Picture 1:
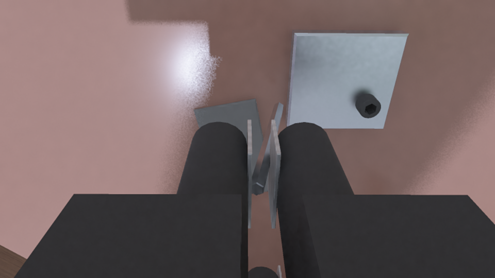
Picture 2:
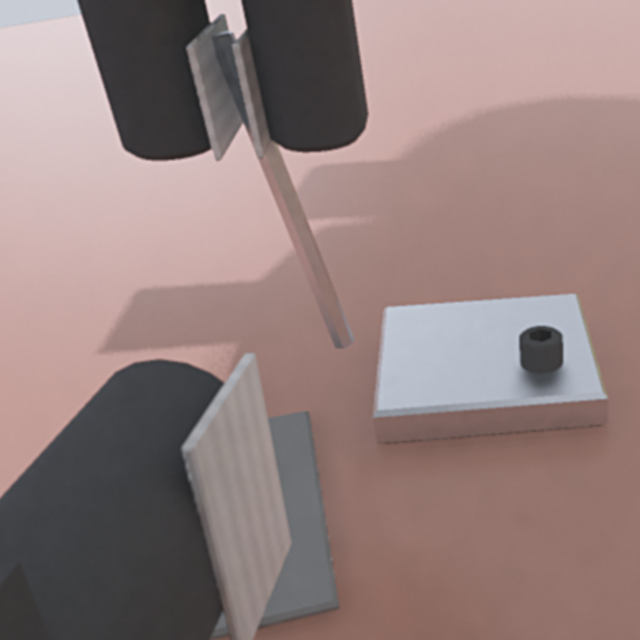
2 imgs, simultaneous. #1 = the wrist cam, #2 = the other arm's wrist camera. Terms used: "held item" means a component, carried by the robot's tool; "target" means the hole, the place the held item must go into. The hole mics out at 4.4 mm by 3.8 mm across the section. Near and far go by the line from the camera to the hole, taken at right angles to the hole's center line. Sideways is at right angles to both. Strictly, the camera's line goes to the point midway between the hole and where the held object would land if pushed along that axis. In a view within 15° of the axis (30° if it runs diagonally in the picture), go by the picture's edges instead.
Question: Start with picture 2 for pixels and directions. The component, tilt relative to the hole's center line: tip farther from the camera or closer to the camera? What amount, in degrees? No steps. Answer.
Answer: Closer, 4 deg
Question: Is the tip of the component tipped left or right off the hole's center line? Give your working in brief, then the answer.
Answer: Tip at (345, 344)
30 mm back along its center line: (274, 168)
If it were straight, that would be at (311, 165)
The difference has a component of 39.5 px left
At about 7.07 px/mm, that's 39.5 / 7.07 = 5.6 mm
Its tail end leans asin(5.6 / 30) = 11° that way, so its tip points right
Answer: Right
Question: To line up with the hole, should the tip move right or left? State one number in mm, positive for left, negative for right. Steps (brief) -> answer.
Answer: Tip at (345, 344), hole at (540, 335)
Gap along the axis ≈ 0.4 mm
Pushed straight in, it lands at (345, 346)
Its miss has a component of 195.3 px left
Scale that way ≈ 6.08 px/mm
Offset = 195.3 / 6.08 = 32.1 mm
Answer: -32.1
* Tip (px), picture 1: (278, 106)
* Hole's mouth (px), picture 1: (370, 109)
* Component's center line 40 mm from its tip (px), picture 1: (262, 167)
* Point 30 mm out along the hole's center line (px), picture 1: (409, 157)
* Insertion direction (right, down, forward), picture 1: [0.00, -0.51, 0.86]
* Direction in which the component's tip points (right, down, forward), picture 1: [0.18, -0.45, 0.88]
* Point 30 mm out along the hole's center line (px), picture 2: (534, 158)
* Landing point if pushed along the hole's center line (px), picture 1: (278, 106)
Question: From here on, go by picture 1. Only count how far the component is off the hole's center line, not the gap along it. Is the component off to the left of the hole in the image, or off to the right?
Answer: It's off to the left.
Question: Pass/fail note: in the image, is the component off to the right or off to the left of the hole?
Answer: Off to the left
